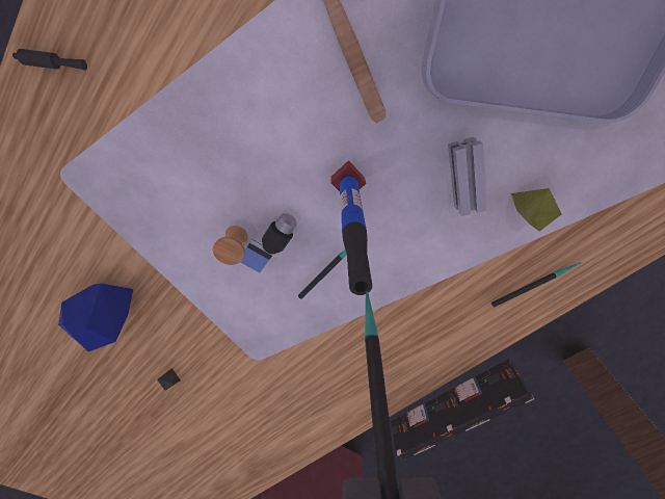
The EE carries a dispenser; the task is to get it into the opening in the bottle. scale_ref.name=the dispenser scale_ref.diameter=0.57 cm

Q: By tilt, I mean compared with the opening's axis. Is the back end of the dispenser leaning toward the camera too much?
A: No
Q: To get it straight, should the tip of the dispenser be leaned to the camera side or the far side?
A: Lean it 9° to the far side.
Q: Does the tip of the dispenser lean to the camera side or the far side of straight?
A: It leans to the camera side, by 9°.
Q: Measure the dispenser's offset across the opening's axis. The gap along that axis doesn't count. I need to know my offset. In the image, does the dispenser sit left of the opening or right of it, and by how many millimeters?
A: Right of it, 2.4 mm
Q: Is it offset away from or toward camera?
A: Away
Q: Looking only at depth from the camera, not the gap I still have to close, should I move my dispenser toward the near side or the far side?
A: Toward the near side.
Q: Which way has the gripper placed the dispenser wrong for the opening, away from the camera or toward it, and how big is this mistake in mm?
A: Away from the camera, 2.2 mm.
